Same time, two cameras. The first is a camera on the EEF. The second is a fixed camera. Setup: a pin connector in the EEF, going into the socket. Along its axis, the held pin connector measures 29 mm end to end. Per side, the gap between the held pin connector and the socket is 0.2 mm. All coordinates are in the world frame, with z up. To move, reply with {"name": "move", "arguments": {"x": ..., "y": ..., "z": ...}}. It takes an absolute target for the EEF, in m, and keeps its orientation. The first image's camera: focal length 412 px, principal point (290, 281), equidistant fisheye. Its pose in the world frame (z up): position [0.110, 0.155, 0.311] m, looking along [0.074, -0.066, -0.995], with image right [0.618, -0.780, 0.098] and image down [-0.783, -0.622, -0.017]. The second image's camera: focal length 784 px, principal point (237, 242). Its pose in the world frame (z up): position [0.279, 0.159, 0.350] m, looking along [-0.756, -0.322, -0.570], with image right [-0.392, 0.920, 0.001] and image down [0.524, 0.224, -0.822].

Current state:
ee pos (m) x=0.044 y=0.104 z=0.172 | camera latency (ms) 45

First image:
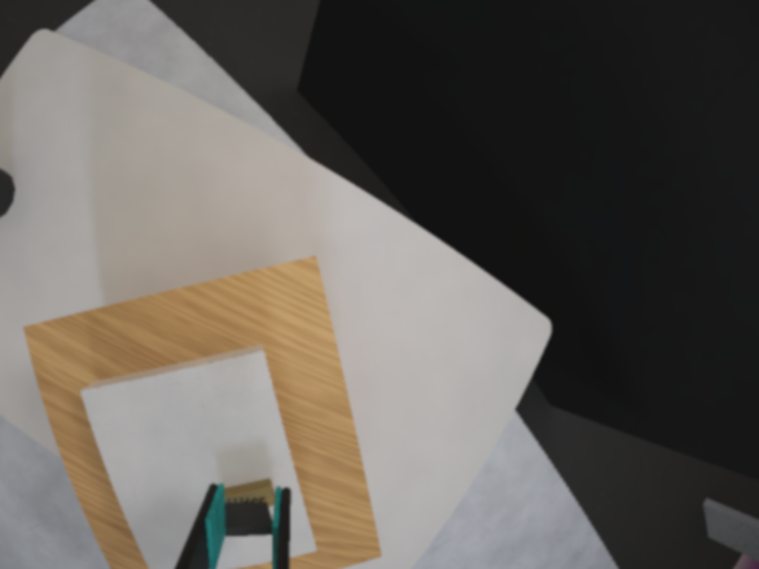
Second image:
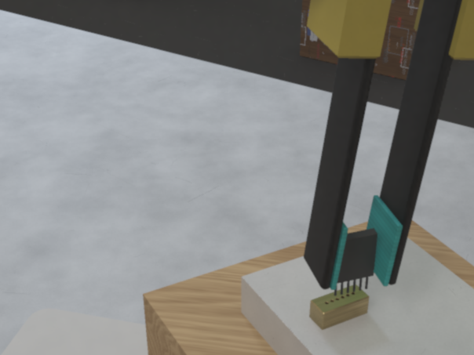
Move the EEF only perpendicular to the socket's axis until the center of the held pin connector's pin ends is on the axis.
{"name": "move", "arguments": {"x": 0.040, "y": 0.099, "z": 0.172}}
